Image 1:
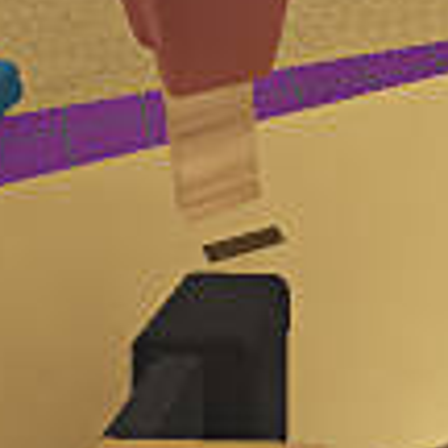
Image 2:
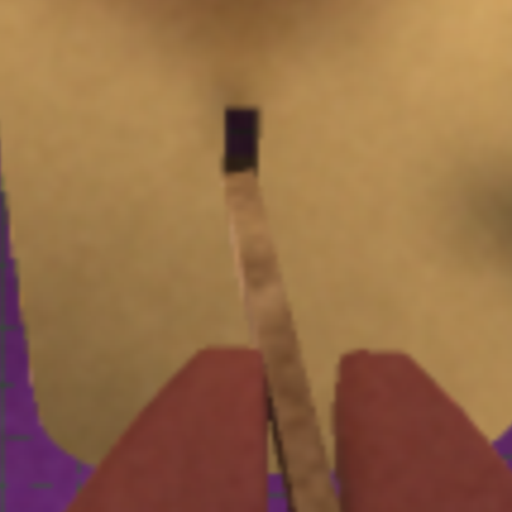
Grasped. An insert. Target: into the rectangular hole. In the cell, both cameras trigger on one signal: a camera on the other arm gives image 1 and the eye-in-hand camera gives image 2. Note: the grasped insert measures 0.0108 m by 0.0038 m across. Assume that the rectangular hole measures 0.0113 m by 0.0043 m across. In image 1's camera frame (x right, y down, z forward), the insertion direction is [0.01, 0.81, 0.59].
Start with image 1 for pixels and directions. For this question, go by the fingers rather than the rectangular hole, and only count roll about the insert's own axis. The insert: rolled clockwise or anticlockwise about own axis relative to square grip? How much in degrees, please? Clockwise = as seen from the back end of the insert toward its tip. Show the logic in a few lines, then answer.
Across its tip, its midline runs from (182, 216) to (255, 190)
Square in the fingers, that would run from (181, 213) to (256, 193)
So it's rolled about 6° anticlockwise
Answer: anticlockwise, 6 degrees
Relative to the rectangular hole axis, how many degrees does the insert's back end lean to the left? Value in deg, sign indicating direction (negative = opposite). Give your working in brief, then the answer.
Tip at (219, 203)
10 mm back along its center line: (213, 148)
If it were straight, that would be at (211, 144)
The difference has a component of 1.7 px to the right
At about 7.56 px/mm, that's 1.7 / 7.56 = 0.2 mm
Its back end leans asin(0.2 / 10) = 1° that way, so its tip points to the left
Answer: -1
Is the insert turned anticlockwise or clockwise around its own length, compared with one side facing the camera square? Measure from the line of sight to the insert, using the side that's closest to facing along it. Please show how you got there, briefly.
Across its tip, its midline runs from (182, 216) to (255, 190)
Square to the camera, that would run from (179, 207) to (258, 199)
So it's rolled about 20° anticlockwise
Answer: anticlockwise
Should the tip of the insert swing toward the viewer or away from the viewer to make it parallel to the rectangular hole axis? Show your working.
If it were straight, the insert would be seen about 53° from end-on
It's seen about 48° from end-on
Its back end leans 53 - 48 = 5° toward the viewer, so its tip points away from the viewer
Answer: toward
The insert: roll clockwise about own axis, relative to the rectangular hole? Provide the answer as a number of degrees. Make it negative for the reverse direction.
-6
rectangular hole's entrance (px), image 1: (244, 244)
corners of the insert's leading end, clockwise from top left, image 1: (177, 207), (249, 182), (260, 198), (188, 224)
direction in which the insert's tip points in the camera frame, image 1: [-0.03, 0.76, 0.65]
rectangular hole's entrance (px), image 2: (241, 145)
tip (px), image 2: (242, 205)
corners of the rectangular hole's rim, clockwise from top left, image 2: (224, 108), (260, 107), (257, 180), (223, 180)
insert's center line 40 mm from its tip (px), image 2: (306, 483)
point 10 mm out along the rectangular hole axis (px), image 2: (246, 200)
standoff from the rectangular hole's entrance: 8.0 mm
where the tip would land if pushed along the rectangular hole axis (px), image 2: (238, 162)
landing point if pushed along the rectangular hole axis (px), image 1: (225, 247)
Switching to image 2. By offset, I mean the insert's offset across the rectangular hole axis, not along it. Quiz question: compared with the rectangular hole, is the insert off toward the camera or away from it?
Away from it
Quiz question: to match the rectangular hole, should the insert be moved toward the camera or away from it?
Toward it
